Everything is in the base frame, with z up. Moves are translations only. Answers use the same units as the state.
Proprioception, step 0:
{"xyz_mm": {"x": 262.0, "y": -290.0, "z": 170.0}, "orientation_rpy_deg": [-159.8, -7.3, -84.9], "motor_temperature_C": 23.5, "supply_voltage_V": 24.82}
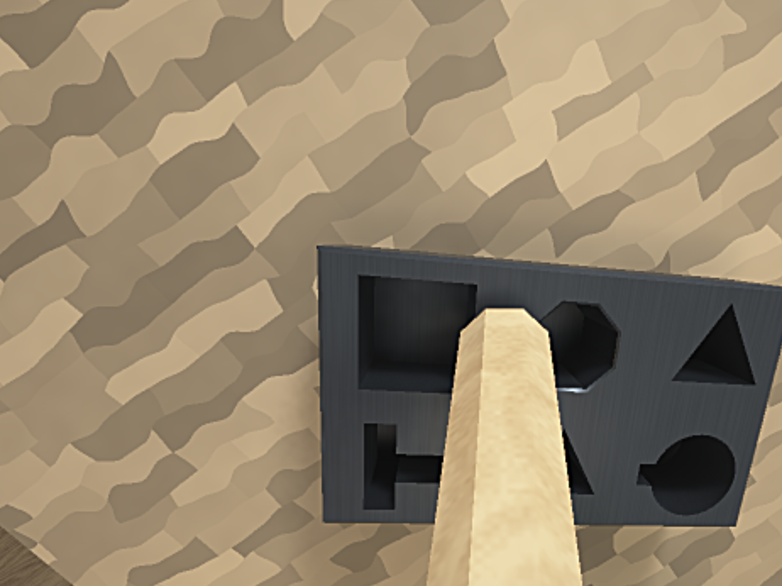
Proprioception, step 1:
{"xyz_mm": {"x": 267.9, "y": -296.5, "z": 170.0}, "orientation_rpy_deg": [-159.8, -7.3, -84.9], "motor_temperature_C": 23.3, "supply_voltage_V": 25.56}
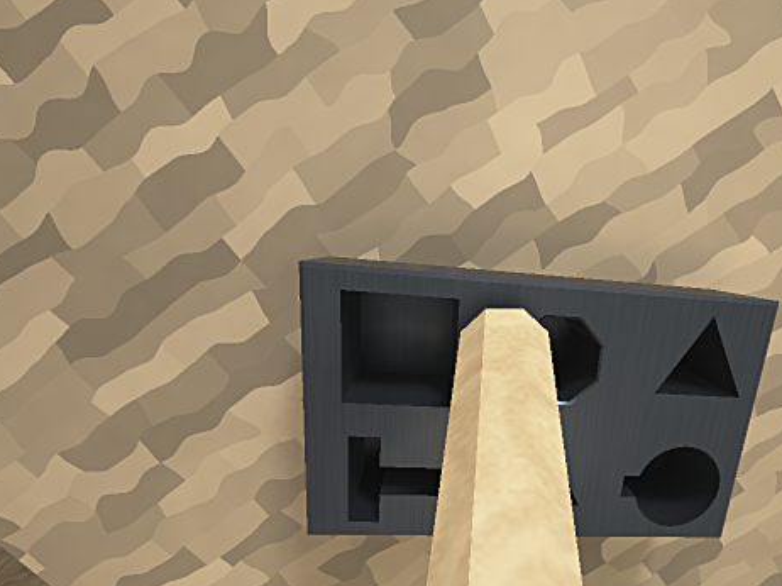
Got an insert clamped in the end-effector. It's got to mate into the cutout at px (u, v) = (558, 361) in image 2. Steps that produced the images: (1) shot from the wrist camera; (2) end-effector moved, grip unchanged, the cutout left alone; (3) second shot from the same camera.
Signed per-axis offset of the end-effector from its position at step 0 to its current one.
{"x": 5.9, "y": -6.5, "z": 0.0}
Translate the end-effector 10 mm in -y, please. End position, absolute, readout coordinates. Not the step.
{"x": 267.9, "y": -306.5, "z": 170.0}
